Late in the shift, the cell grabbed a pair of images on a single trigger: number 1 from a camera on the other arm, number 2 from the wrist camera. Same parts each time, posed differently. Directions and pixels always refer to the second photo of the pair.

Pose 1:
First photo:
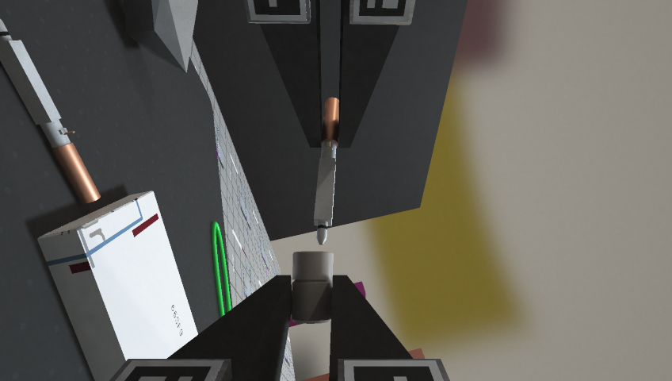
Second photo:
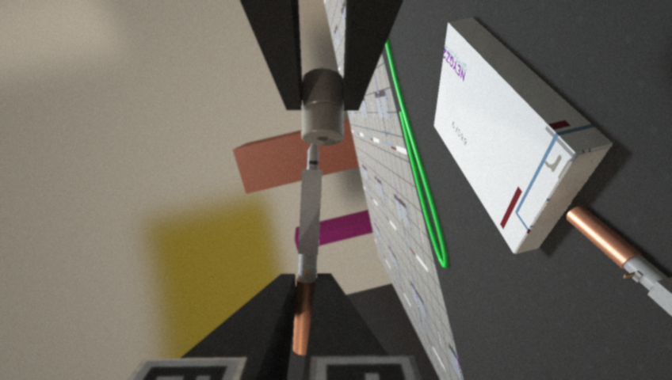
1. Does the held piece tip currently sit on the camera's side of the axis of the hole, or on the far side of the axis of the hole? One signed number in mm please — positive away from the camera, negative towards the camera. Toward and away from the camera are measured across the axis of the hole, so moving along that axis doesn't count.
-3

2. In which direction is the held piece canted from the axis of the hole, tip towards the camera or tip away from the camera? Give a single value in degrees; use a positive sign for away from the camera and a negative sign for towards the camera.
-17

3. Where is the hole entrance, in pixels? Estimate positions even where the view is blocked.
x=322, y=138

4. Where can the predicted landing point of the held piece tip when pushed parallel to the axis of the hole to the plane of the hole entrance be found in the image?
x=313, y=136

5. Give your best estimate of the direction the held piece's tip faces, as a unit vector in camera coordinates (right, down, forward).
[0.05, -1.00, -0.07]

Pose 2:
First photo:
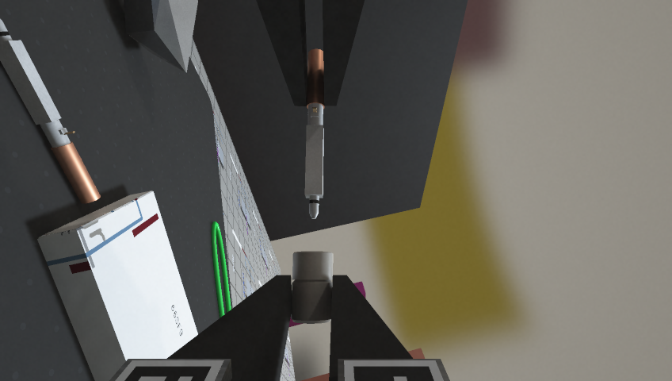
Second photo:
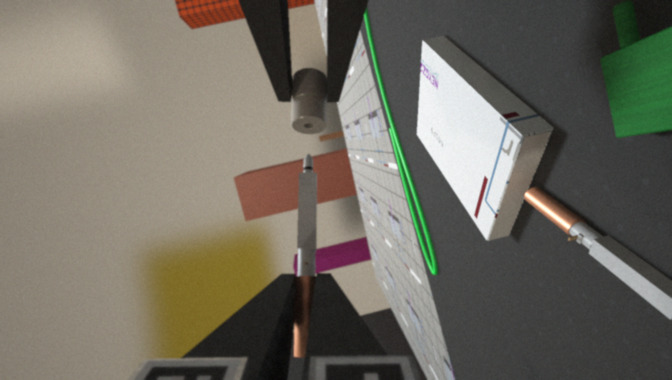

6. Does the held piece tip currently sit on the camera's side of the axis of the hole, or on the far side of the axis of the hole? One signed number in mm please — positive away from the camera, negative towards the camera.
0

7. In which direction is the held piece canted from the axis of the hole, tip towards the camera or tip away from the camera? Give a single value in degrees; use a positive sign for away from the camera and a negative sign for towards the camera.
0

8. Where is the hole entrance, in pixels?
x=309, y=126

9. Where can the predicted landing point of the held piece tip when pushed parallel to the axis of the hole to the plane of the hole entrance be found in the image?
x=309, y=126

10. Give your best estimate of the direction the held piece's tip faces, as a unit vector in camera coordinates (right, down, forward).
[-0.01, -0.95, 0.31]

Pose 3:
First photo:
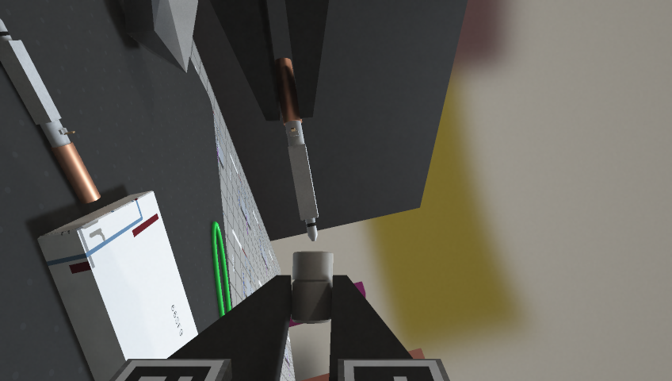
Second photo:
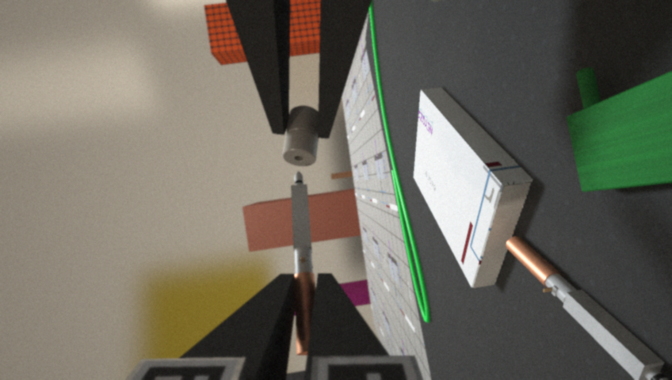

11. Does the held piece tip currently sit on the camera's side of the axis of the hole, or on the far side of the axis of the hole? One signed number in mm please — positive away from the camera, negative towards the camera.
+4

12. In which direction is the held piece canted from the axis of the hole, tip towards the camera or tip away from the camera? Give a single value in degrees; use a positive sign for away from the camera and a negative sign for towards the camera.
+12

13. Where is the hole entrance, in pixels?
x=299, y=158

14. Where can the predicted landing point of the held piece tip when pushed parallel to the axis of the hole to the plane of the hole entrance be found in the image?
x=299, y=162

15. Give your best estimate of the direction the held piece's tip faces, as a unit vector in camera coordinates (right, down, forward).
[-0.11, -0.82, 0.56]

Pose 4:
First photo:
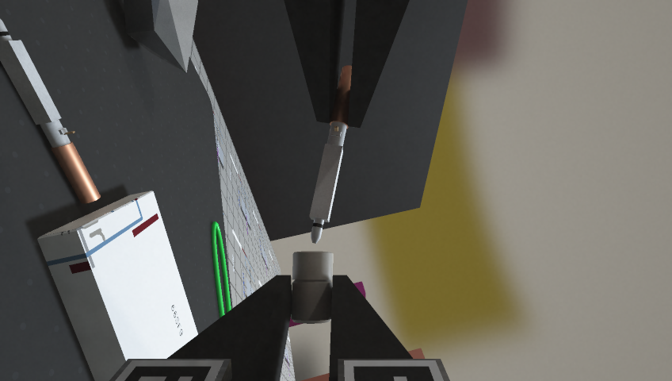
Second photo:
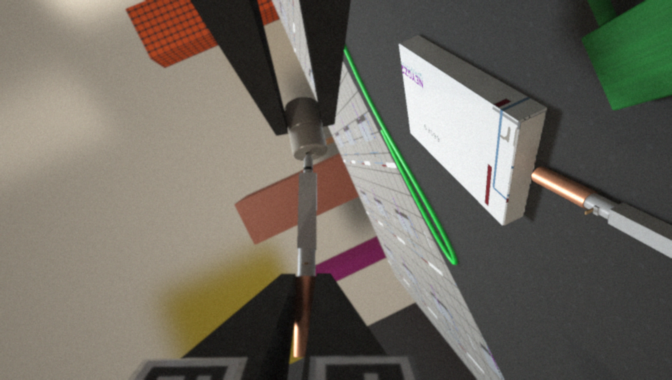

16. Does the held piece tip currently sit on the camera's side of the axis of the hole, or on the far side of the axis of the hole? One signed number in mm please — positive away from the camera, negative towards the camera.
-5

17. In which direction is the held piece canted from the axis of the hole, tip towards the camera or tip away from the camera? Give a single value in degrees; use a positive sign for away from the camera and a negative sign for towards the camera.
-1

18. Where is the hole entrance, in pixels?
x=310, y=153

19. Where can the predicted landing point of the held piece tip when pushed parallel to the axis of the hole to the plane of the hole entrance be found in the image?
x=307, y=148

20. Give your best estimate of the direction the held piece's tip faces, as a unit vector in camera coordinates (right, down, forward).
[-0.01, -0.95, 0.31]

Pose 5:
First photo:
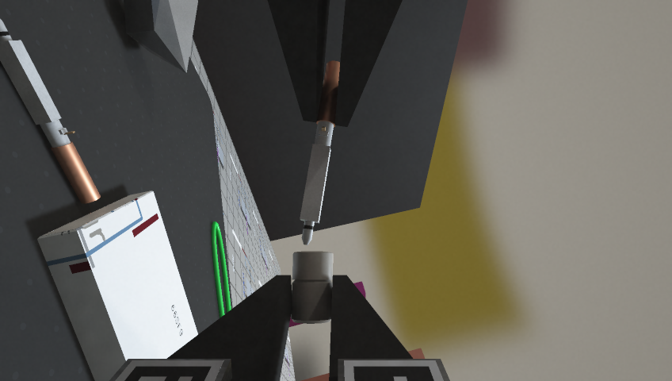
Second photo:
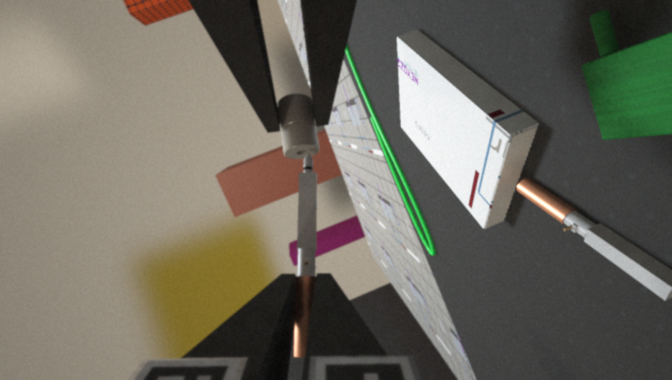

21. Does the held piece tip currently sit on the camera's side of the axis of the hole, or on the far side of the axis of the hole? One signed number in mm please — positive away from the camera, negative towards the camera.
-3

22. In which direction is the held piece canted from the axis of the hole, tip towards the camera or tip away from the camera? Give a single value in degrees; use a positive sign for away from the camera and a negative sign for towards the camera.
+3

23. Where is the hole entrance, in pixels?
x=301, y=152

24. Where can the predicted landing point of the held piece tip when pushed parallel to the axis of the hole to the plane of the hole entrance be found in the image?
x=307, y=148

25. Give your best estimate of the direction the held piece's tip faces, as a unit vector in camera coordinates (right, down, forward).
[-0.01, -0.95, 0.31]

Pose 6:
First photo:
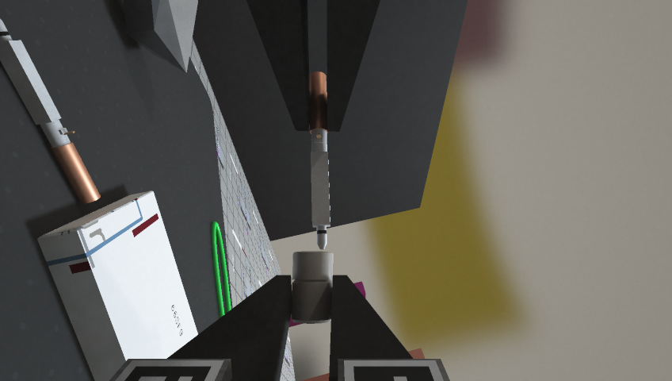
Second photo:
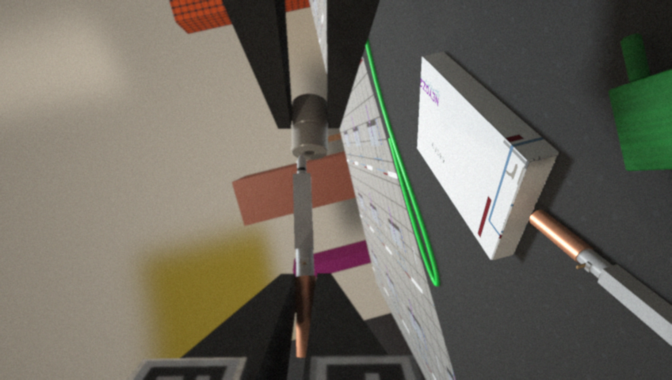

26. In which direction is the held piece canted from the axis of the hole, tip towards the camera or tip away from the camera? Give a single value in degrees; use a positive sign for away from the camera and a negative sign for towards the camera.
+1

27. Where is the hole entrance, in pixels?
x=309, y=153

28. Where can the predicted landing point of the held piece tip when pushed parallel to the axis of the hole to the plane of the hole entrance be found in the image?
x=301, y=153

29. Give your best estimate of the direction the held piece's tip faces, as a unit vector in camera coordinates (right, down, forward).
[-0.06, -0.94, 0.32]
